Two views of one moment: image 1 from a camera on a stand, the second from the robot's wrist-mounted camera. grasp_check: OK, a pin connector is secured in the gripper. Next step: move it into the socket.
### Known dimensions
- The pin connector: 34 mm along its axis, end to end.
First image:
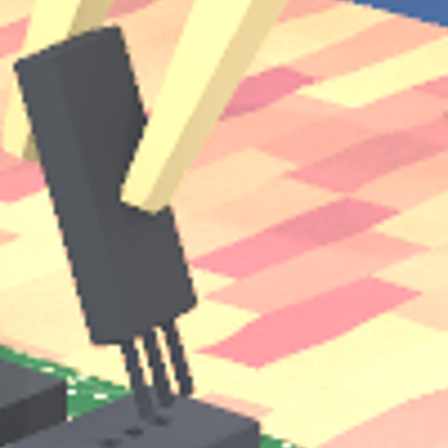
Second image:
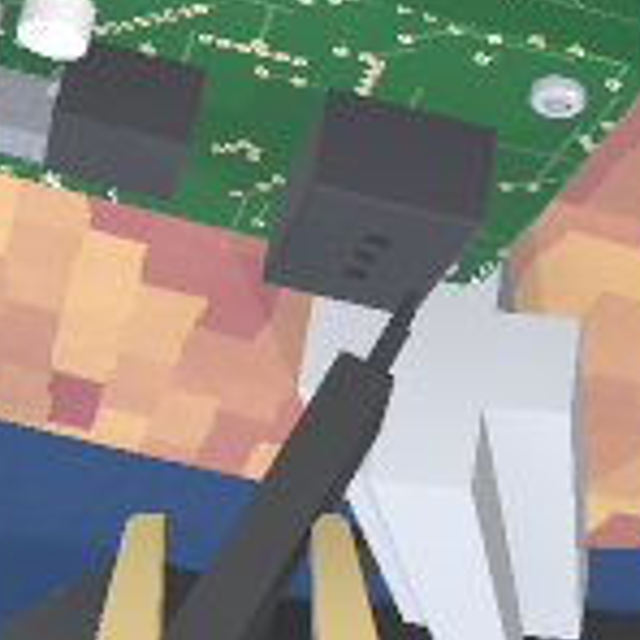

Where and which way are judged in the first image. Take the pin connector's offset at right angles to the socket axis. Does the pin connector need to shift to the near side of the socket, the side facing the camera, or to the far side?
far

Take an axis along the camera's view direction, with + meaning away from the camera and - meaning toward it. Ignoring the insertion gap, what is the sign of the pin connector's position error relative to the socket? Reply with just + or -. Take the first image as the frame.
-

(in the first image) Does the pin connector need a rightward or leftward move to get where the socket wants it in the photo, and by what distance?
Leftward, 3 mm

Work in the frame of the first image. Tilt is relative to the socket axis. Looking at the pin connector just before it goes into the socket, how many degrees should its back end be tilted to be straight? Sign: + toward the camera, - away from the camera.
+12°

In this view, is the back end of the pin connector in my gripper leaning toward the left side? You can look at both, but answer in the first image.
Yes

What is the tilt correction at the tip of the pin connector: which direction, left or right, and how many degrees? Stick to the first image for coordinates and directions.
Left, 16°

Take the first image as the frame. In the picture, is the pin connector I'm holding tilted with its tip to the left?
No
